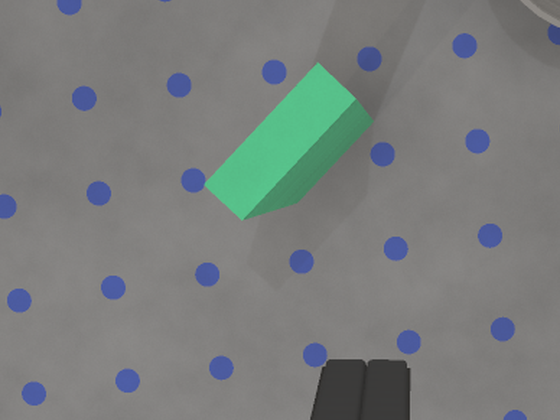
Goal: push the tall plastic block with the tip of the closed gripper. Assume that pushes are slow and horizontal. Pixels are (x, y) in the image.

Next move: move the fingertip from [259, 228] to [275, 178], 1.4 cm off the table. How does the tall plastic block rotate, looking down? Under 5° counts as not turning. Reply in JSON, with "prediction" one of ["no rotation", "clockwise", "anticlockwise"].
{"prediction": "clockwise"}
